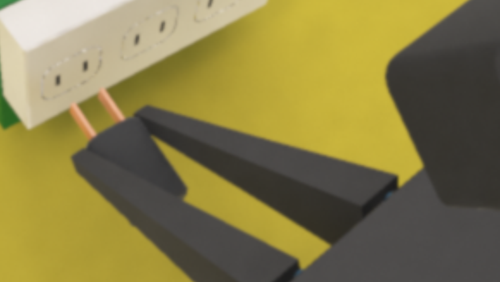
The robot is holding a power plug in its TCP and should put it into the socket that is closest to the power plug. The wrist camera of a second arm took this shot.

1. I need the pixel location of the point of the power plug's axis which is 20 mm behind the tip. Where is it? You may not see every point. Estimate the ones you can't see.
(114, 141)
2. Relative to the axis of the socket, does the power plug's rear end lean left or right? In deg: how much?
3° left
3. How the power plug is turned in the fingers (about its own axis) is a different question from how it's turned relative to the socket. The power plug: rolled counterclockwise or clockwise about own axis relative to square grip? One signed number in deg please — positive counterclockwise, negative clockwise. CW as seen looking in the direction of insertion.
1
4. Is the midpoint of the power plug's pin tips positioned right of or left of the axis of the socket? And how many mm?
1.8 mm left
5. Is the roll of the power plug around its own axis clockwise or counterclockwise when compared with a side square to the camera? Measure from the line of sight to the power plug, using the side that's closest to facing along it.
clockwise
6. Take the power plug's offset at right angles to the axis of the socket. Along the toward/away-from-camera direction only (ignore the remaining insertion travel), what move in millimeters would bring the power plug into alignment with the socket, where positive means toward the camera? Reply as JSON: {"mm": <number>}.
{"mm": -4.7}
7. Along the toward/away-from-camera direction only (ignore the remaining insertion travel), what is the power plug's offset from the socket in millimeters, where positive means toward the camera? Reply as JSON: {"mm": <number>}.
{"mm": 4.7}
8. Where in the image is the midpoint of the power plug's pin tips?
(85, 98)
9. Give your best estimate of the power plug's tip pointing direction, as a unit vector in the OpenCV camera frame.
[-0.53, -0.80, 0.29]
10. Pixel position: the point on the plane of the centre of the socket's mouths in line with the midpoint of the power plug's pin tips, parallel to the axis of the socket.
(64, 71)
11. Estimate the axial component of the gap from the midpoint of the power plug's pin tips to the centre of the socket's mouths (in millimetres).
14.9
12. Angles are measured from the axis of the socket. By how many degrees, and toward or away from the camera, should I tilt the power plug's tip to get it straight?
7 degrees, away from the camera.
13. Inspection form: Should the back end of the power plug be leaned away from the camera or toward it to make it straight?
The back end should be leaned 7° toward the camera.
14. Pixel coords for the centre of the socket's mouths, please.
(71, 73)
